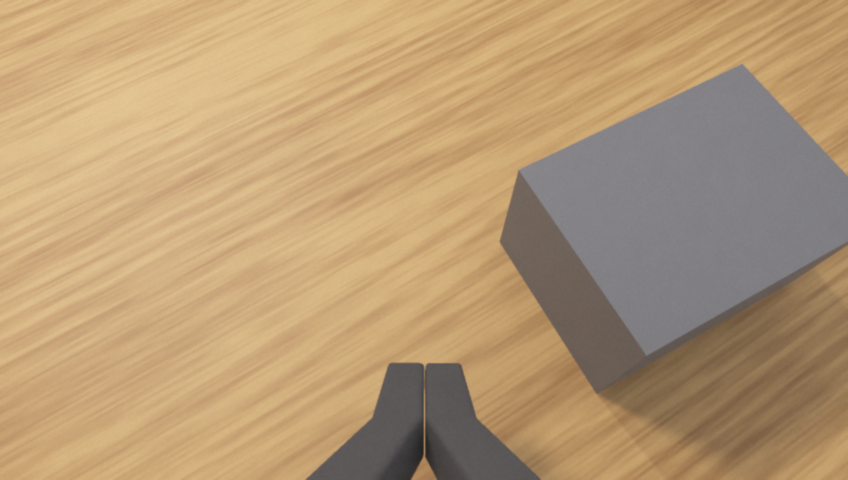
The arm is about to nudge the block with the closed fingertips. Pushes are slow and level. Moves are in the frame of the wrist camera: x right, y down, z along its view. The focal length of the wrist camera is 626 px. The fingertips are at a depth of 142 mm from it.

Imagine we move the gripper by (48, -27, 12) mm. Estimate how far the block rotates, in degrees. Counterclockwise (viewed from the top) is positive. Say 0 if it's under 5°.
0

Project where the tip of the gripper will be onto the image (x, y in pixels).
(620, 261)

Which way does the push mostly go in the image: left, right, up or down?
right

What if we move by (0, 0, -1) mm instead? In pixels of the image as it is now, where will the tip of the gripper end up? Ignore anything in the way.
(424, 384)
